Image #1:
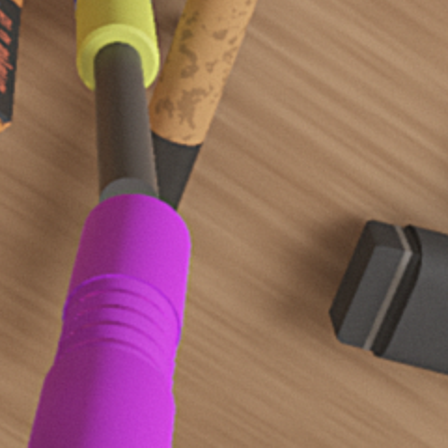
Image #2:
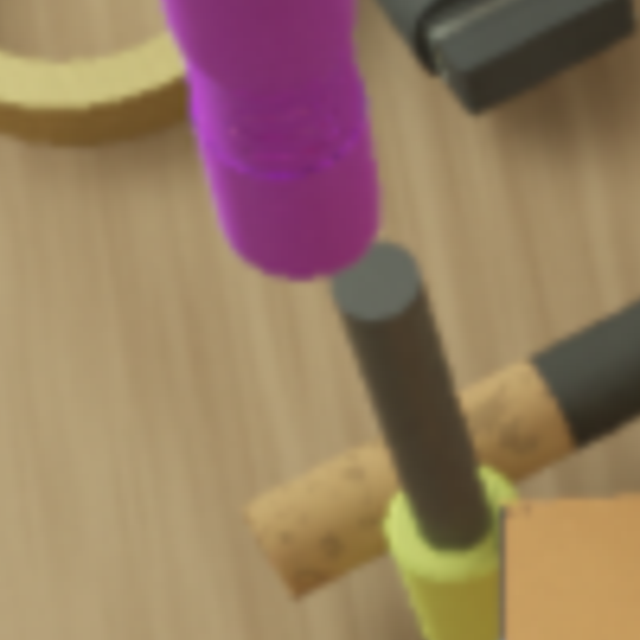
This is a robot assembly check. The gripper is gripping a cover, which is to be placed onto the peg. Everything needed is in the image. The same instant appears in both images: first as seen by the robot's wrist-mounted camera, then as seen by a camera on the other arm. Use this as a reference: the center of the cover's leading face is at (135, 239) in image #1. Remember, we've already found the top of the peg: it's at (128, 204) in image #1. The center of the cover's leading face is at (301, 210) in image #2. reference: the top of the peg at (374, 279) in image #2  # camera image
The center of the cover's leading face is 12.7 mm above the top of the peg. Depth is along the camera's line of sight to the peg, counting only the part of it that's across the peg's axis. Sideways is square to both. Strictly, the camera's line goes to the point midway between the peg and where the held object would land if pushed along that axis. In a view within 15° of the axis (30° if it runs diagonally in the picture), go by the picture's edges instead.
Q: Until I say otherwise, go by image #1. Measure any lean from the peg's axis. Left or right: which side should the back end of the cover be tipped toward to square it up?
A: Right
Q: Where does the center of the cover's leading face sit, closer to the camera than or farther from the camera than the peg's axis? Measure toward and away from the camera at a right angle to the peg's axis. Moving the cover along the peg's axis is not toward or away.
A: Closer
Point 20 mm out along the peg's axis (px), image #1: (137, 313)
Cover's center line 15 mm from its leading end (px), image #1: (119, 330)
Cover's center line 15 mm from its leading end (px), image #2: (278, 94)
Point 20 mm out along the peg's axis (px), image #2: (319, 112)
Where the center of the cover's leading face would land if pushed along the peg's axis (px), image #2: (337, 311)
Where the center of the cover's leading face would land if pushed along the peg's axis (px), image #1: (130, 175)
